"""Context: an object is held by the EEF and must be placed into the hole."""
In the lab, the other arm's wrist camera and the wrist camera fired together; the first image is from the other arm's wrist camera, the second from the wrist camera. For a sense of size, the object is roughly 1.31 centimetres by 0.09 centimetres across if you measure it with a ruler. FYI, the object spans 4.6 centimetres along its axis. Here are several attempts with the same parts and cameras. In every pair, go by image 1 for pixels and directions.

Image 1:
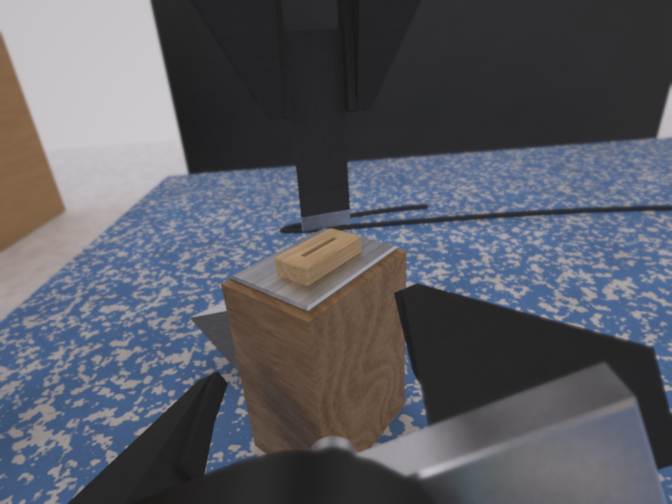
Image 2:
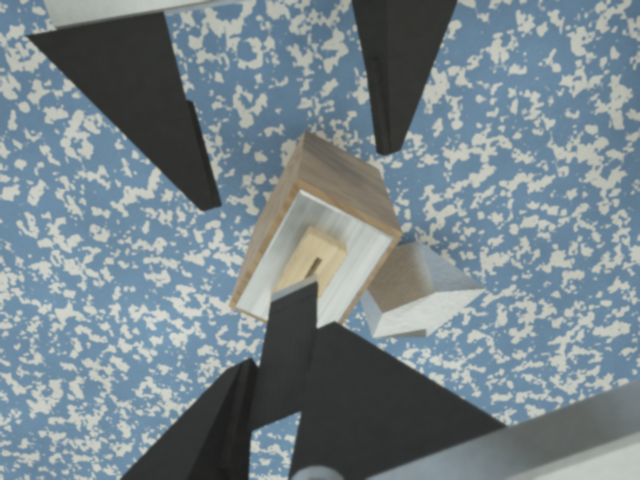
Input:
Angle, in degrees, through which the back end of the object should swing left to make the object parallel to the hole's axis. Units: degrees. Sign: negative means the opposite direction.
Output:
0

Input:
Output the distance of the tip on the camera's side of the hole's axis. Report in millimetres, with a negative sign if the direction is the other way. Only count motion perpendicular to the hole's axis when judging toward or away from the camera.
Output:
2.5

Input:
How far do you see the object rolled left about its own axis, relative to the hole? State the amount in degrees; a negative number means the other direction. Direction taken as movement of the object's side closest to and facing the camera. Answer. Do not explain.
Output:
34
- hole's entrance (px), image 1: (319, 246)

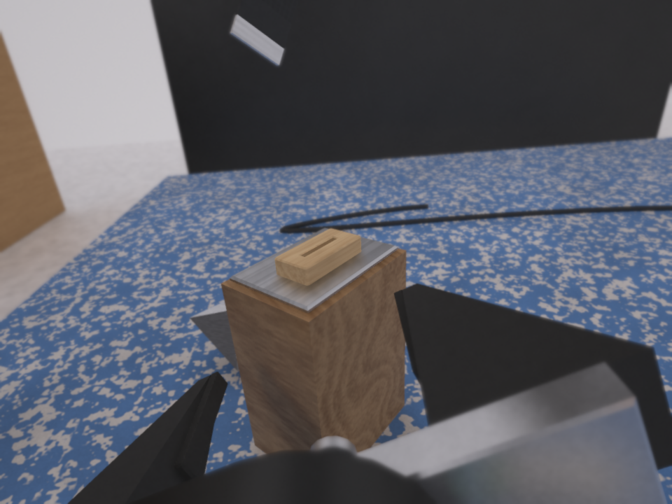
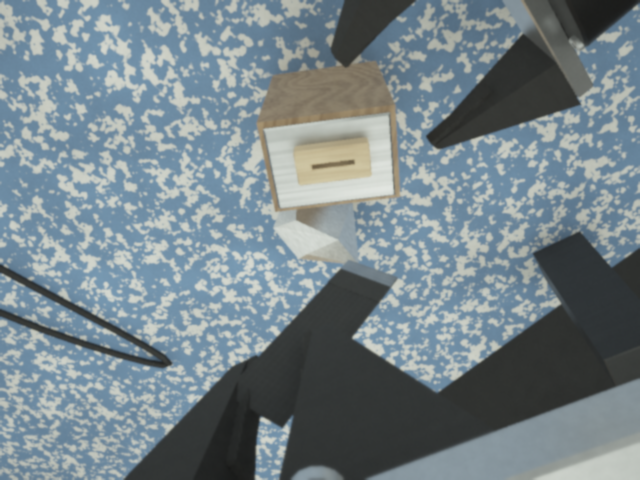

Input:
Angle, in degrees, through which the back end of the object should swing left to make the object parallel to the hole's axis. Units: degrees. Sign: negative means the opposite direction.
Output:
23

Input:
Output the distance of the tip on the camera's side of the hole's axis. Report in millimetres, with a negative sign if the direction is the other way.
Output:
0.3

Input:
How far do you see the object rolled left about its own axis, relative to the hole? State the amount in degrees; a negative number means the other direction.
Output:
8
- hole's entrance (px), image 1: (319, 246)

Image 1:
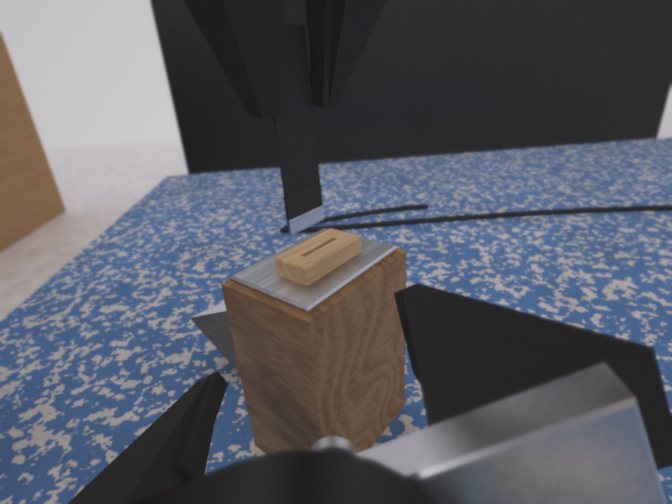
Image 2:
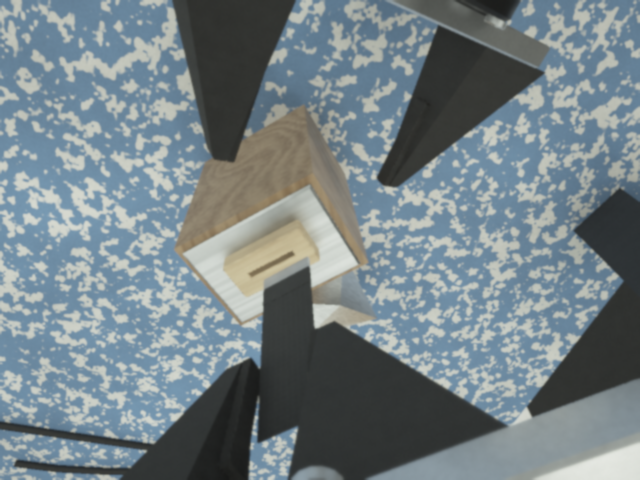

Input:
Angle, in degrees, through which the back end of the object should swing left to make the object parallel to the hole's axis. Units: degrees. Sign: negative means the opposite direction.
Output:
-1

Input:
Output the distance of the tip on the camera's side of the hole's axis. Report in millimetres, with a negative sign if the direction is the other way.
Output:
5.0

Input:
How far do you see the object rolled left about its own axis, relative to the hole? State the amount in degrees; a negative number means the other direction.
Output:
-2
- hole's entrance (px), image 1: (319, 246)

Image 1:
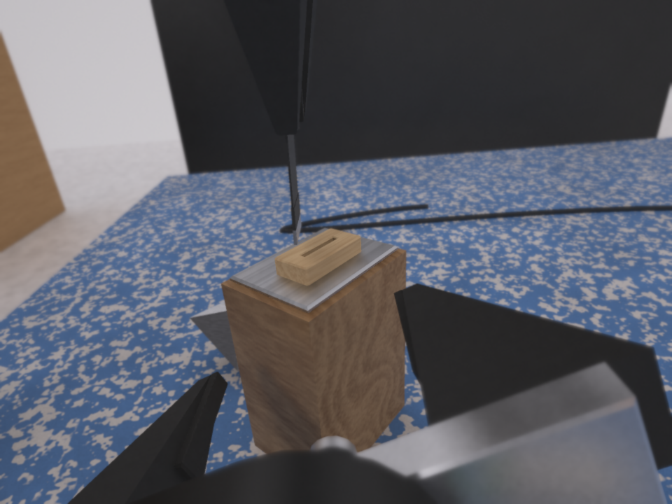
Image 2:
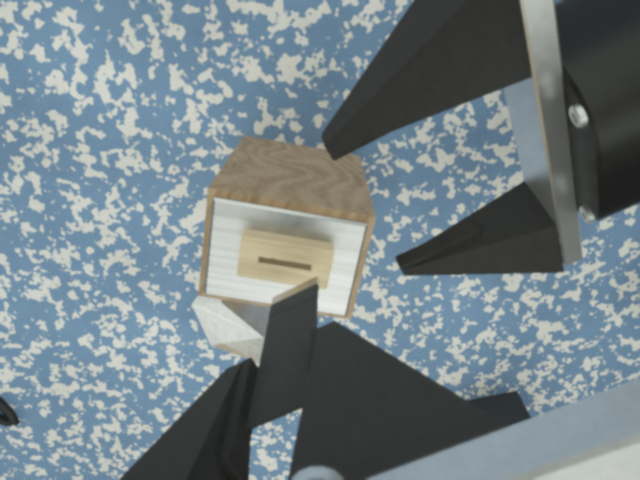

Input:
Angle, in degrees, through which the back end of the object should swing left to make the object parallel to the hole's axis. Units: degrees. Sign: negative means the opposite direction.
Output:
2

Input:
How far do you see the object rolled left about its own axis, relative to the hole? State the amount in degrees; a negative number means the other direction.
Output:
-38
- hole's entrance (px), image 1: (319, 246)

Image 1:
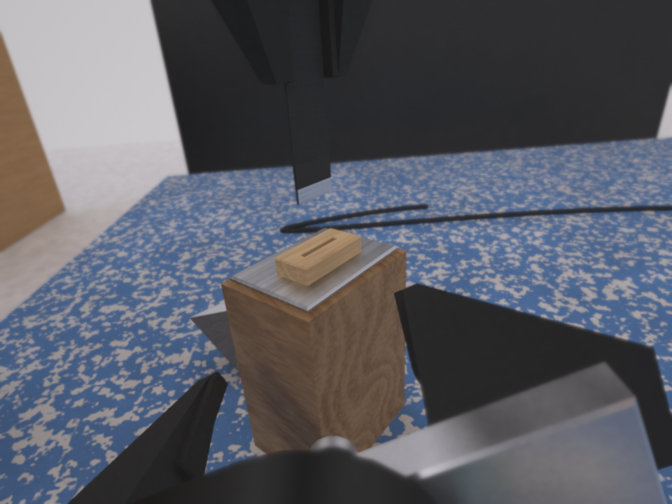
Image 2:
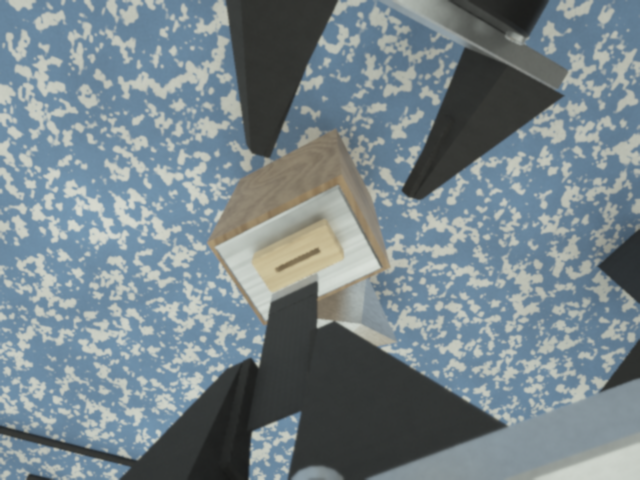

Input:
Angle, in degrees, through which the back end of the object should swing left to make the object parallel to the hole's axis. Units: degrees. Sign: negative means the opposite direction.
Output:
0

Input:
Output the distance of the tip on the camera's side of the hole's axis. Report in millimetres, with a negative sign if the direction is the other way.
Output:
0.0

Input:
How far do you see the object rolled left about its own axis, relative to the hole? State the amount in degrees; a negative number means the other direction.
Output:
0
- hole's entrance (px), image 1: (319, 246)

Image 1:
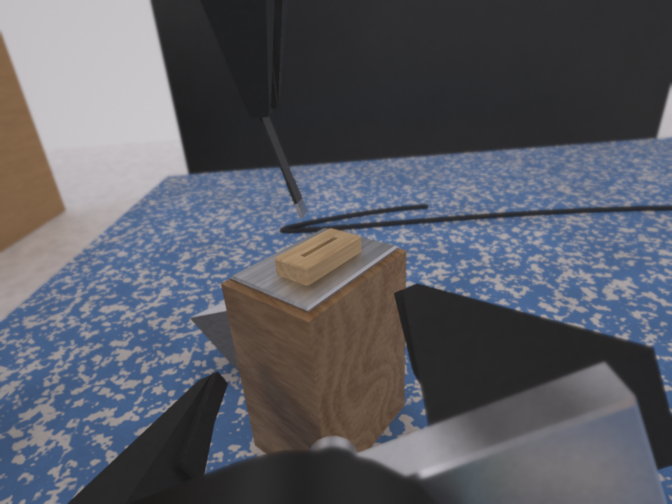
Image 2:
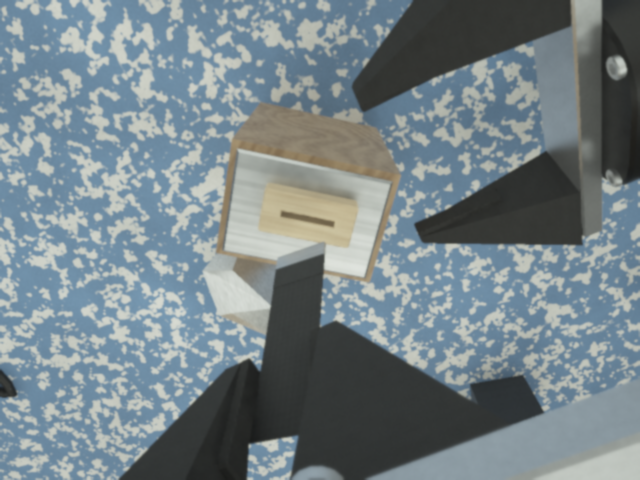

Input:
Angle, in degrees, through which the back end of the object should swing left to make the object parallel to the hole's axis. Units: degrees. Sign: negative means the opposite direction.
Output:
-16

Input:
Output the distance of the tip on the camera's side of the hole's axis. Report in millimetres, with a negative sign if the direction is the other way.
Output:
-3.7

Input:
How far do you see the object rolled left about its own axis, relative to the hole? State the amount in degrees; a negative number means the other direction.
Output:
-40
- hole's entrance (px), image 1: (319, 246)
